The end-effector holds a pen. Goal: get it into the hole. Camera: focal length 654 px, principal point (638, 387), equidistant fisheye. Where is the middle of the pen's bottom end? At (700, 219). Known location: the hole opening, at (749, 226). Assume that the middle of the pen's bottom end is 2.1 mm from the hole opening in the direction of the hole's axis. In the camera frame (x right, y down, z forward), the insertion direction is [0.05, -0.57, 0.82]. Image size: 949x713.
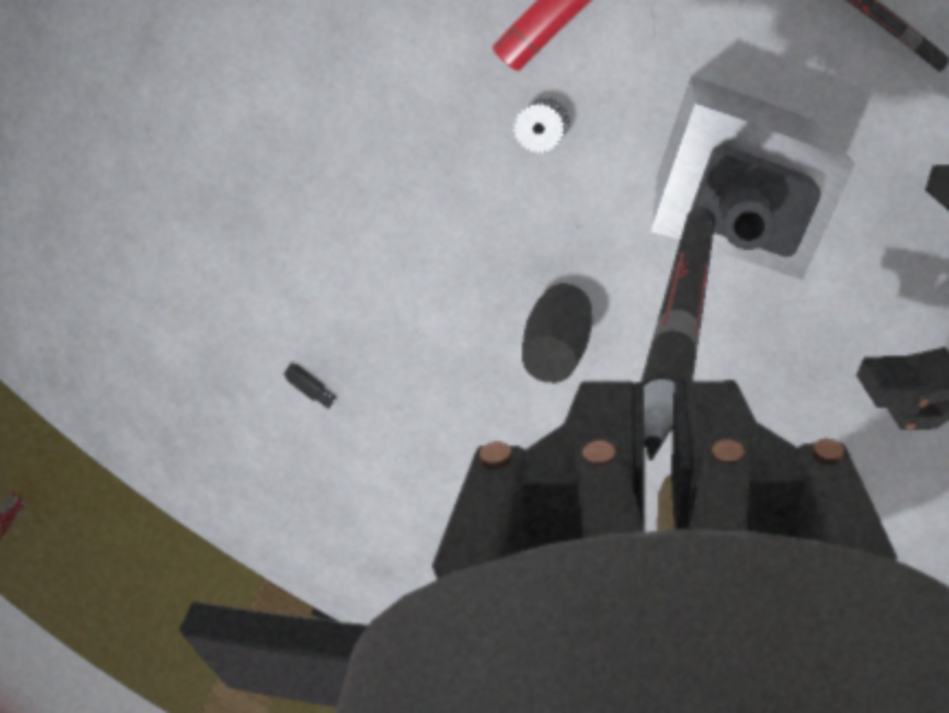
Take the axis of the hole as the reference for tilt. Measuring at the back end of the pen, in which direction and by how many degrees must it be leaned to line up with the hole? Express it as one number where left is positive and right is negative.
-5°
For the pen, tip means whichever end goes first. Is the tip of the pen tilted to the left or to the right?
The tip is tilted to the right.
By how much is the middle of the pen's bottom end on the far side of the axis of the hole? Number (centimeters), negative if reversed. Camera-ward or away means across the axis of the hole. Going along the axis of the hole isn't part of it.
-0.6
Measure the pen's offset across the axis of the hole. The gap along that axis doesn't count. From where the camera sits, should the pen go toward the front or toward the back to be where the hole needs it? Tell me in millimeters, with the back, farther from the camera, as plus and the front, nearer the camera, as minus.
+6 mm
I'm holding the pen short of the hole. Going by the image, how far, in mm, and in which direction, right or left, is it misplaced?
16 mm, left
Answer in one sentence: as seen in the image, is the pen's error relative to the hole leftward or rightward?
Its error is leftward.
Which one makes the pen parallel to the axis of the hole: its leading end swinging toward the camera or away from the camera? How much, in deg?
4 deg toward
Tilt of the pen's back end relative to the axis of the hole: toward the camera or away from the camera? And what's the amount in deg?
4 deg toward
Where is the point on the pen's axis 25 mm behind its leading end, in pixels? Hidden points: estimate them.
(695, 243)
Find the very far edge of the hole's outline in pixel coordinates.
(751, 240)
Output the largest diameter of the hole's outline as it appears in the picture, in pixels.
32
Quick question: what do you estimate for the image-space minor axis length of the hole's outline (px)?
30
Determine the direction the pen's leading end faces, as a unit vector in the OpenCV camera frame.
[0.15, -0.53, 0.84]
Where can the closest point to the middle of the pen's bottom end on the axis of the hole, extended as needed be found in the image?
(749, 228)
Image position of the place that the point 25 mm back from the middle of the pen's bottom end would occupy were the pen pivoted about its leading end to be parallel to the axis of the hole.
(703, 247)
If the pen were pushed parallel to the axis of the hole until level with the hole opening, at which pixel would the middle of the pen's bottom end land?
(700, 217)
